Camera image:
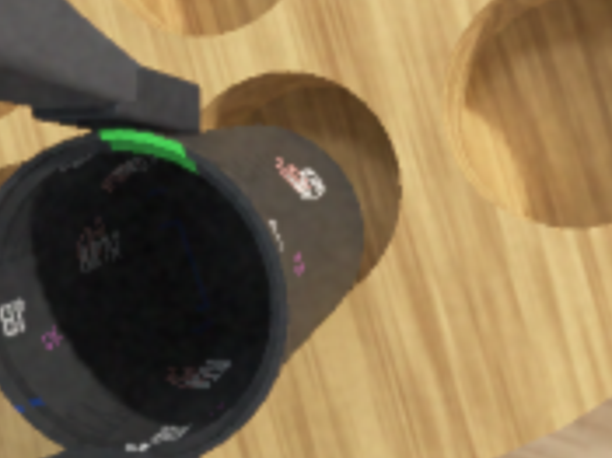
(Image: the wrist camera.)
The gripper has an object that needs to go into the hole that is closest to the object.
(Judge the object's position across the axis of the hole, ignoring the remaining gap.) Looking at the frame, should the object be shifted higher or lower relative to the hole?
Higher
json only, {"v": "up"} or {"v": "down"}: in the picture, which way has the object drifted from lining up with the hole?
{"v": "down"}
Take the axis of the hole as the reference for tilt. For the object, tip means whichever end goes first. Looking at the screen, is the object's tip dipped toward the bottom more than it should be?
No
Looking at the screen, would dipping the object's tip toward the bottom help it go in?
Yes
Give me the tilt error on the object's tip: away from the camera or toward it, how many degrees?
Away from the camera, 2°
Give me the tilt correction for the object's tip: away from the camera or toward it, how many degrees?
Toward the camera, 2°
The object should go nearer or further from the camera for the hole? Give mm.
Nearer, 1.7 mm.
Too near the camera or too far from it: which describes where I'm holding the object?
Too far from it.
